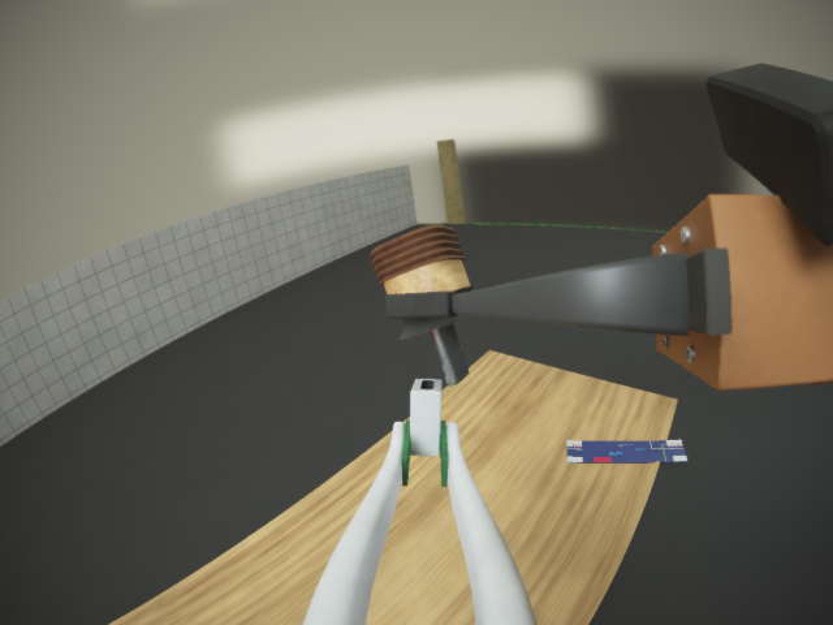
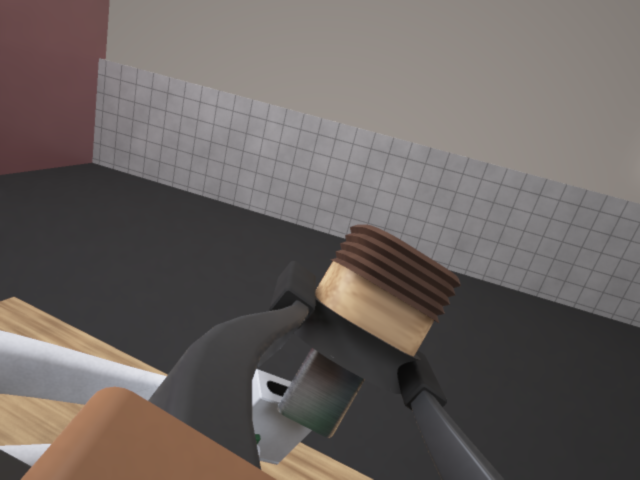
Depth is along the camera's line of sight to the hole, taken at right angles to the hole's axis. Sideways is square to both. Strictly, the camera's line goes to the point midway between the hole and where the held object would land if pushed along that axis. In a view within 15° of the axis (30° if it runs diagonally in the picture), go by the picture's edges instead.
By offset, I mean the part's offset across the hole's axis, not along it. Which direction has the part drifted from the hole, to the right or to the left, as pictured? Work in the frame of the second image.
It has drifted to the right.

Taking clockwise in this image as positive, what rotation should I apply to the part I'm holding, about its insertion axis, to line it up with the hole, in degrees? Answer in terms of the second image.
-21°

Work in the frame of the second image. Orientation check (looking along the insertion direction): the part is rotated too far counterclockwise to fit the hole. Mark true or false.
False

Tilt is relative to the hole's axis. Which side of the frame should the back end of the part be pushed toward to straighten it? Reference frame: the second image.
Right

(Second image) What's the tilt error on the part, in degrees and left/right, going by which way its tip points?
14° right

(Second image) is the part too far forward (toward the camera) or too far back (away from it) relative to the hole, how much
too far forward, 8.4 mm

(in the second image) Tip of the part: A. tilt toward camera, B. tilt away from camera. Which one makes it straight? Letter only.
B

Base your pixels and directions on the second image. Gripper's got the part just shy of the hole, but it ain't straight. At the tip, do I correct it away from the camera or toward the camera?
Away
